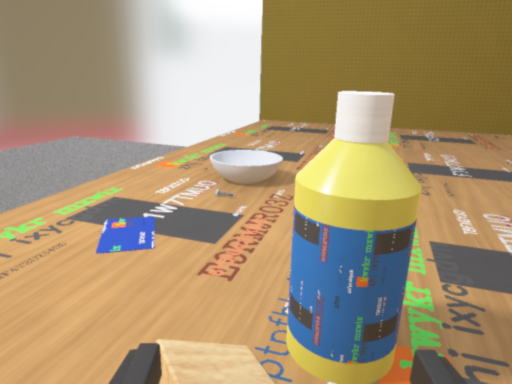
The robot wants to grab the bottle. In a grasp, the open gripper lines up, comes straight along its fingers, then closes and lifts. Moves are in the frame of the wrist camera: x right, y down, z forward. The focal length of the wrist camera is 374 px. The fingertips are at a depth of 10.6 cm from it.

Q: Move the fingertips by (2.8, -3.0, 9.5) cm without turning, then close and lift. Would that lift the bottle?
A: No

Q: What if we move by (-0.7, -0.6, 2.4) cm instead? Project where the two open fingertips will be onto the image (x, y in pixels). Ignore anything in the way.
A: (158, 311) and (362, 315)

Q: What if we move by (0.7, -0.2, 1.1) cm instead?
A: (192, 337) and (418, 342)

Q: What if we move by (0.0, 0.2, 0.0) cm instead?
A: (161, 364) and (411, 370)

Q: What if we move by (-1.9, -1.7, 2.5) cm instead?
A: (124, 279) and (327, 283)

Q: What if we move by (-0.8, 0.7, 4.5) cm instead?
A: (170, 326) and (346, 330)

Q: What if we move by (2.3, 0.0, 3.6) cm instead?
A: (245, 318) and (432, 322)
